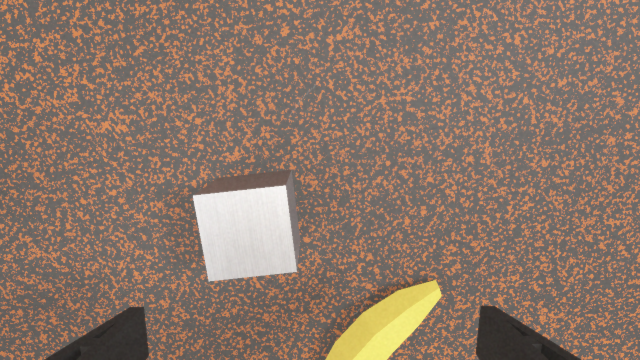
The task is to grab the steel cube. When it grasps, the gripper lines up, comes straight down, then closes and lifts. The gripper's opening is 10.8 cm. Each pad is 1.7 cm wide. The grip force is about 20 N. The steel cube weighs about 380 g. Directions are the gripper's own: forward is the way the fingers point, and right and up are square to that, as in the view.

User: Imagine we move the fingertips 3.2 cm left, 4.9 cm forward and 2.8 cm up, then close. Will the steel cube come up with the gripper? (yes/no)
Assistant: yes

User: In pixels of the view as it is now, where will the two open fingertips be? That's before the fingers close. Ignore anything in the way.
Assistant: [120, 206] and [364, 207]

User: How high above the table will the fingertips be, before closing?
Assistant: 1.9 cm

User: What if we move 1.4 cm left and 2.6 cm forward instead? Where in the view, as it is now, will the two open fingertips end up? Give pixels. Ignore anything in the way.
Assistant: [140, 290] and [412, 289]

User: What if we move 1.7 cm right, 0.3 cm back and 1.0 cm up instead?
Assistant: [194, 307] and [539, 305]
